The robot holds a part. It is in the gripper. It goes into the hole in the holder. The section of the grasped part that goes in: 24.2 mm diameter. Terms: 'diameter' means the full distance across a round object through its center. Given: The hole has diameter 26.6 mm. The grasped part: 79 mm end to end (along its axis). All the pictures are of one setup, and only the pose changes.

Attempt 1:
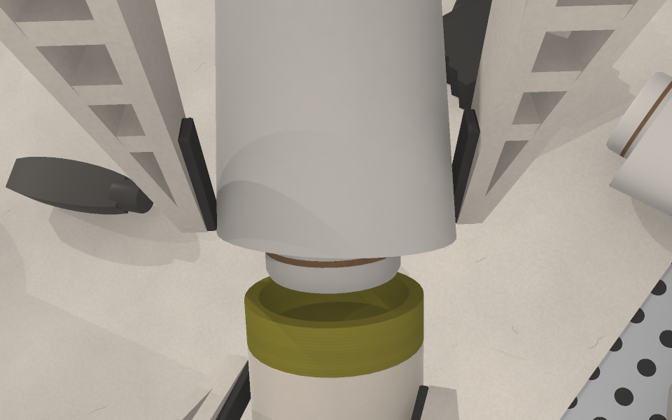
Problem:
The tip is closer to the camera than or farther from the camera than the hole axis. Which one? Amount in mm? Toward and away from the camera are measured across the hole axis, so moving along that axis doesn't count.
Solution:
Farther, 3 mm

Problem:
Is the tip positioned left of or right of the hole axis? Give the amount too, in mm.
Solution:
0 mm

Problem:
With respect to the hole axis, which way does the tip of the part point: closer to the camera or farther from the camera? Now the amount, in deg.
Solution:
Farther, 2°

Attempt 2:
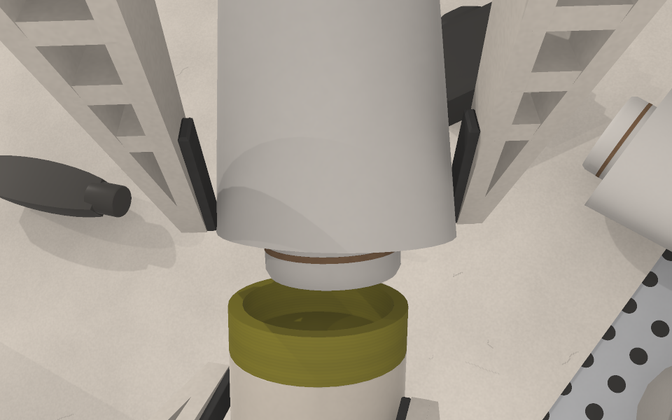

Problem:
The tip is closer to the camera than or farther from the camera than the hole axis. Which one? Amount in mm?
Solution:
Farther, 3 mm

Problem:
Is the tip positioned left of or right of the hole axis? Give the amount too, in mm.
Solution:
Right, 3 mm

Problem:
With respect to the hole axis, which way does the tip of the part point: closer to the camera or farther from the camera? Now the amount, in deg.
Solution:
0°

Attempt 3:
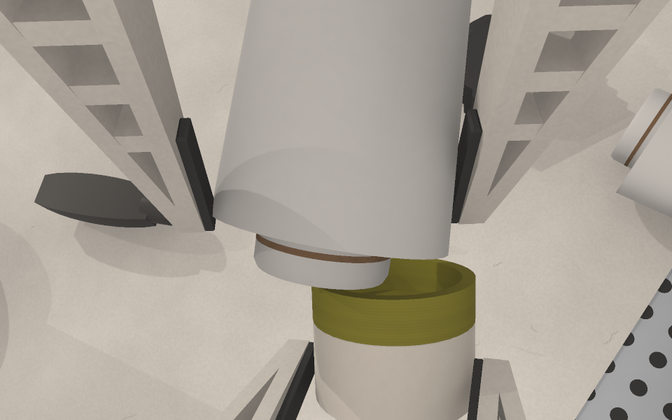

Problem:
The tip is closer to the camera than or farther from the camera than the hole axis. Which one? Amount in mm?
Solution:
Closer, 9 mm

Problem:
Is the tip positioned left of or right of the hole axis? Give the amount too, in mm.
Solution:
Left, 13 mm

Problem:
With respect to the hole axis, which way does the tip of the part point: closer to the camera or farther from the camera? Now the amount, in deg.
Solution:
Closer, 1°

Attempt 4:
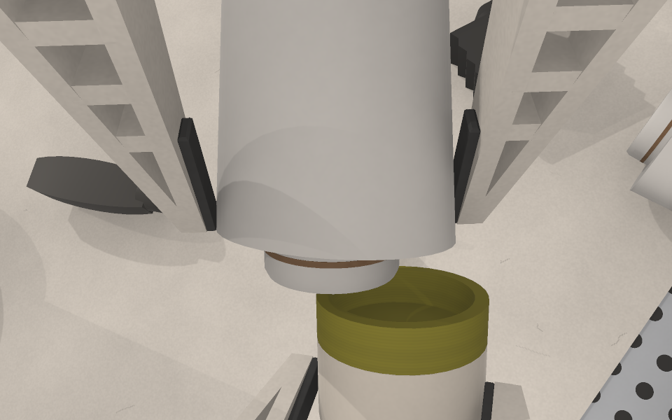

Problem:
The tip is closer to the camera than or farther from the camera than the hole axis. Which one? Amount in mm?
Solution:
Closer, 2 mm

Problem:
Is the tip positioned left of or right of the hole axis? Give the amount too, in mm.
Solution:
Left, 13 mm

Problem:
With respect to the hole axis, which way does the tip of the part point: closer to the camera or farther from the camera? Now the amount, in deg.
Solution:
Farther, 2°

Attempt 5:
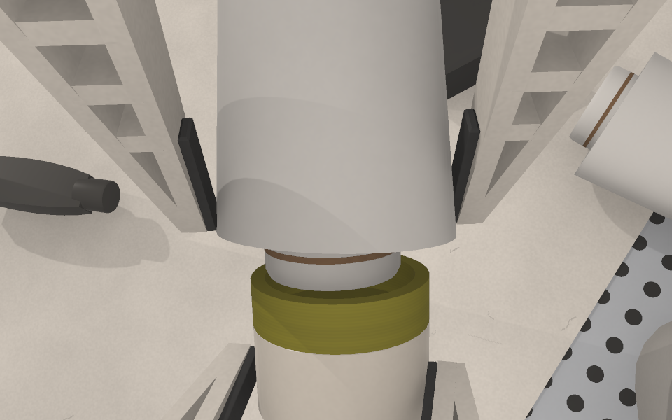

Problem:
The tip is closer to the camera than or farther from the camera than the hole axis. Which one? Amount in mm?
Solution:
Farther, 1 mm

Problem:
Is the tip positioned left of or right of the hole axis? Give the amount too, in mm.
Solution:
Left, 1 mm

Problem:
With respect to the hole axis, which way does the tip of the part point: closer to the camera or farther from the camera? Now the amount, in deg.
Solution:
0°

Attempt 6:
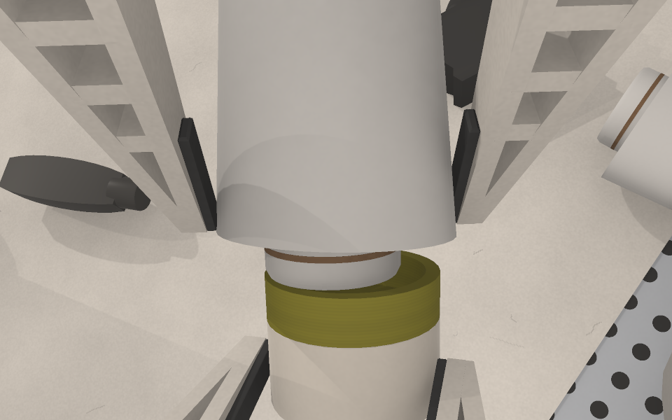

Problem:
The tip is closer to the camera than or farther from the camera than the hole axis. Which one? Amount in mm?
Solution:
Closer, 1 mm

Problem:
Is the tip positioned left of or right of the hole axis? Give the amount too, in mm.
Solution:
Left, 3 mm

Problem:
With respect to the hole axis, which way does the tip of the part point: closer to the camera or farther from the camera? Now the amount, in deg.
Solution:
0°

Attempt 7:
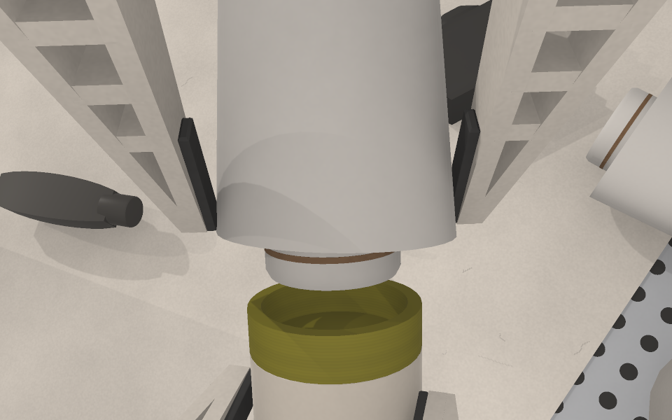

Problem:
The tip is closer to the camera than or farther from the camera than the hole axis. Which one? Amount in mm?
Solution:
0 mm

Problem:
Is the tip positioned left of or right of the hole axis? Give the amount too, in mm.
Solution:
0 mm

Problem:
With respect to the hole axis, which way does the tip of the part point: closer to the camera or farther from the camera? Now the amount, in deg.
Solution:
0°
